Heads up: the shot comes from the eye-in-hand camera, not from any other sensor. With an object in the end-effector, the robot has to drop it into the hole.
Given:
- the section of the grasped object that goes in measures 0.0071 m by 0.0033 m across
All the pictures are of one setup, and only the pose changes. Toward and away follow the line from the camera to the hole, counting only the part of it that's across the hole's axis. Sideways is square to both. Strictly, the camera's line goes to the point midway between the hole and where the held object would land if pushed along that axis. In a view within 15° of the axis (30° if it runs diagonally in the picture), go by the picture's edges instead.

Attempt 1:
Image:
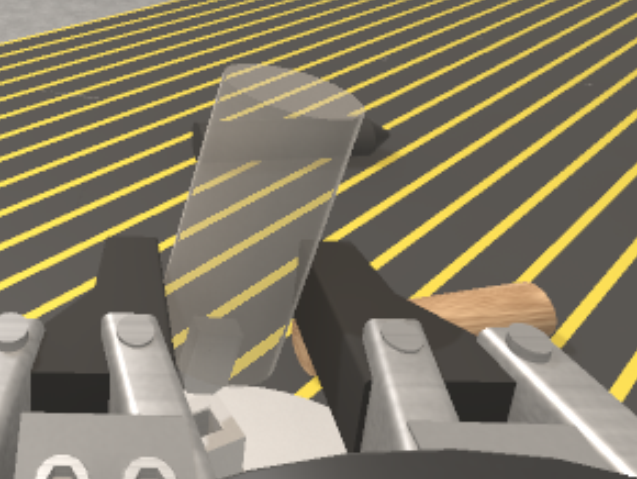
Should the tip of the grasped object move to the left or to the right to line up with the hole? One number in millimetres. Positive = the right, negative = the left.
0.1
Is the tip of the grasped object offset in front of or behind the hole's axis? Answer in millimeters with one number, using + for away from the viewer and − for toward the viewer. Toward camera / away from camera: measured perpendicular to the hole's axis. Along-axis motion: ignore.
0.2
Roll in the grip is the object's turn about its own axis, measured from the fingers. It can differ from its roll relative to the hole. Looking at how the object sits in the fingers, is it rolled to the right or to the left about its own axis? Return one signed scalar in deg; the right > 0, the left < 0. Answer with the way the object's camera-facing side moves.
8
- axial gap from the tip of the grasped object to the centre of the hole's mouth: 7.2 mm

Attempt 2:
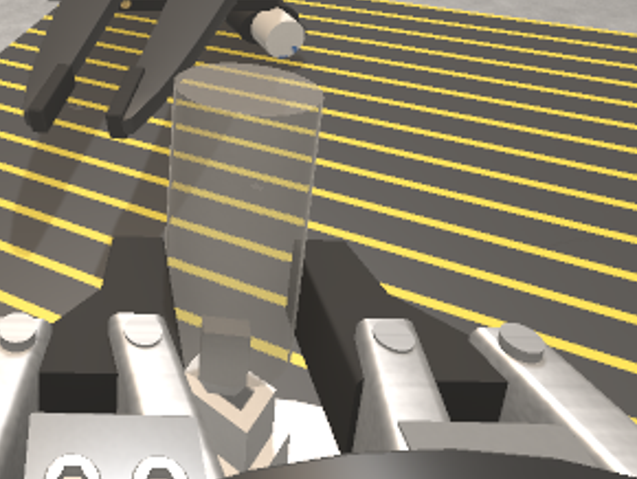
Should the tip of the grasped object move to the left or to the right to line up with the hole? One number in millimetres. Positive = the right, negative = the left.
0.8
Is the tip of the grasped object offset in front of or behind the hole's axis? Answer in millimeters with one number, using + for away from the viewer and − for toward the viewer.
-1.2
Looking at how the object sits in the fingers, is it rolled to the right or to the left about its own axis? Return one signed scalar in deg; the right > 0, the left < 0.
-7
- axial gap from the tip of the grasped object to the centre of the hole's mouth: 0.4 mm

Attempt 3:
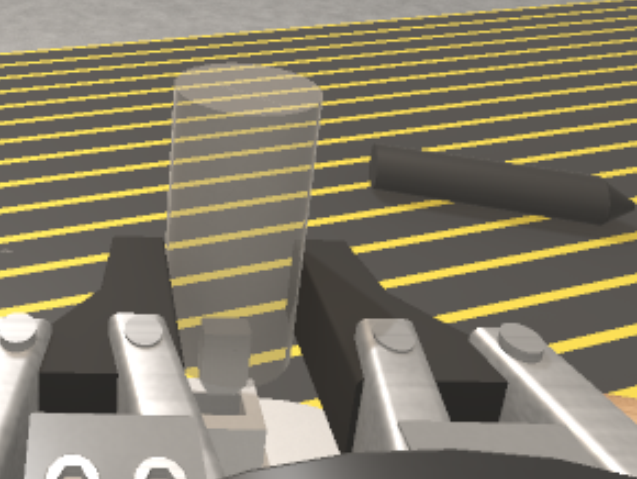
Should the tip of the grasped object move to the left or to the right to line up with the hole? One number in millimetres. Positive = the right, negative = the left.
0.0
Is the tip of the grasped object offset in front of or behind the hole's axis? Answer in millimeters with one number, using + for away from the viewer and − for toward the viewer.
0.0
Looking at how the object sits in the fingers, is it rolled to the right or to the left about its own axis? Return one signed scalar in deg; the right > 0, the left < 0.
0
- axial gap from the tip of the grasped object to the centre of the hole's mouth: 2.7 mm

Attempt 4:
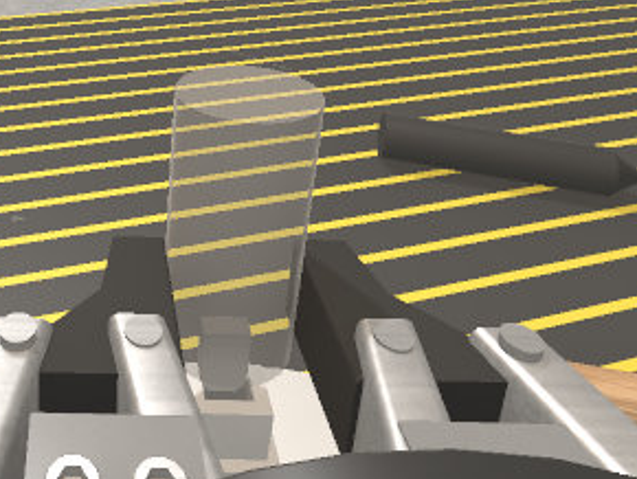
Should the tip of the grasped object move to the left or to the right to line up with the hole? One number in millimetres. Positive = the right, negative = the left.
1.2
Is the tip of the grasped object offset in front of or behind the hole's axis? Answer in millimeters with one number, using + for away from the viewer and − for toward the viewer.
-2.0
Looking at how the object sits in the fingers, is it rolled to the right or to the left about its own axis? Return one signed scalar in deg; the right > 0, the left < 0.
0
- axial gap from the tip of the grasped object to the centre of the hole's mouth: 2.5 mm

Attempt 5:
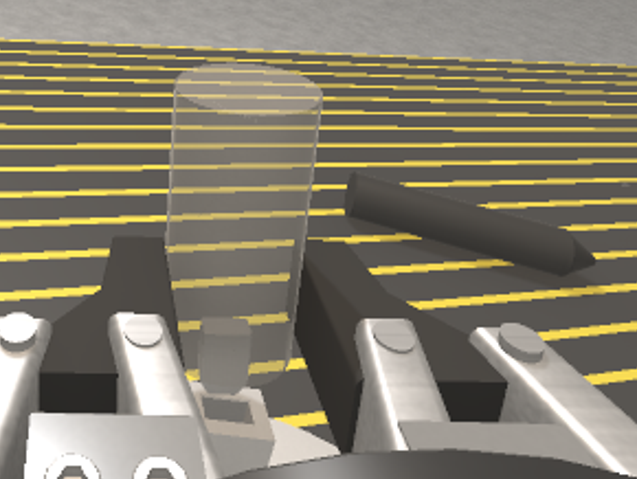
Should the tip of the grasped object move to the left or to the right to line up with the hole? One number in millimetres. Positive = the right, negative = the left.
1.8
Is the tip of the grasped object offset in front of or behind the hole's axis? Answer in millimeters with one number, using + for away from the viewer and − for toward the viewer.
0.5
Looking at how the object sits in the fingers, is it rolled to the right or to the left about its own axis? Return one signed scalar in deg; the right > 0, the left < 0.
0
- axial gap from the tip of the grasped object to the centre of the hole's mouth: 2.5 mm
